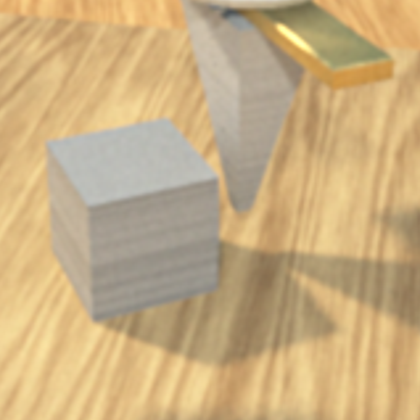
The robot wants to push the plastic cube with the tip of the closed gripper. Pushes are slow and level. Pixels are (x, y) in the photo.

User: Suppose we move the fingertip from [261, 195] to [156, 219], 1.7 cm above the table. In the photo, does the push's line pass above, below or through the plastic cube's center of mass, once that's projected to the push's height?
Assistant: Through it

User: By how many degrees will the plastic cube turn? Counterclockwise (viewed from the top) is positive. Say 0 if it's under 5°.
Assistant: 0
